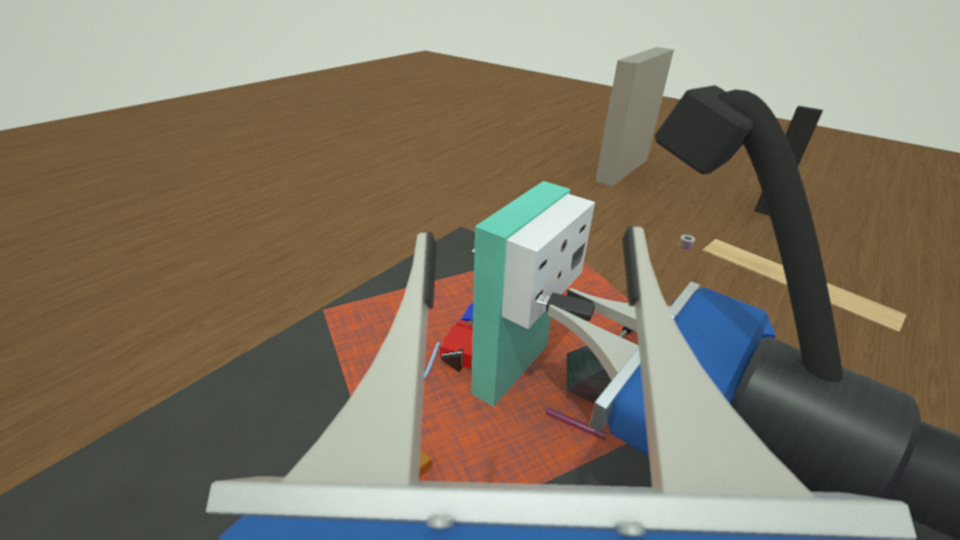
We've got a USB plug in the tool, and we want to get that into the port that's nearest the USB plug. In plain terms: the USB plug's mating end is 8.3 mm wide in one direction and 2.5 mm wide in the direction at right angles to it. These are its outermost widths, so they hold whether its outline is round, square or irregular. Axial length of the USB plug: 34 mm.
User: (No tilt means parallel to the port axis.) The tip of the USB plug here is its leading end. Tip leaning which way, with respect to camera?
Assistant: Toward the camera.
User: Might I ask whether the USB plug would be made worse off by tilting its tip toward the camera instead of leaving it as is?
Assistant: Yes
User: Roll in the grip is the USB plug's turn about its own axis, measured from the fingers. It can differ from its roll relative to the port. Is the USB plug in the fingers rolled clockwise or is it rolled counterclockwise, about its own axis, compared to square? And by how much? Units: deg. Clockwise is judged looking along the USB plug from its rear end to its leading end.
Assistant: Hard to tell from this view: somewhere between 8.0° clockwise and 27.0° counterclockwise. I'd look again from closer, or from another side.
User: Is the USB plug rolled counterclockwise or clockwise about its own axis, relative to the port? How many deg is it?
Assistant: Unclear from this view: somewhere between 19.0° clockwise and 17.0° counterclockwise. A closer look or another angle would help.
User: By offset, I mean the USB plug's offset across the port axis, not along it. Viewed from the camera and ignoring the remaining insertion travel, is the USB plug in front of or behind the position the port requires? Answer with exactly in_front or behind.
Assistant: in_front
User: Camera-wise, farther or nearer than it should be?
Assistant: Nearer
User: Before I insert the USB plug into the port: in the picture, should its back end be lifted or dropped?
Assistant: Dropped
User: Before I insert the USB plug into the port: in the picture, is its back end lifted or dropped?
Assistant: Lifted
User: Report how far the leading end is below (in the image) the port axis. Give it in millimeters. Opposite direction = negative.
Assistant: +2.6
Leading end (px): (538, 299)
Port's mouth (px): (539, 294)
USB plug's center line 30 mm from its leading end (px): (585, 310)
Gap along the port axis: 2.6 mm
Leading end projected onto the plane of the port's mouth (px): (534, 297)
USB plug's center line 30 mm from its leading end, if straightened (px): (582, 318)
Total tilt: 11.7°
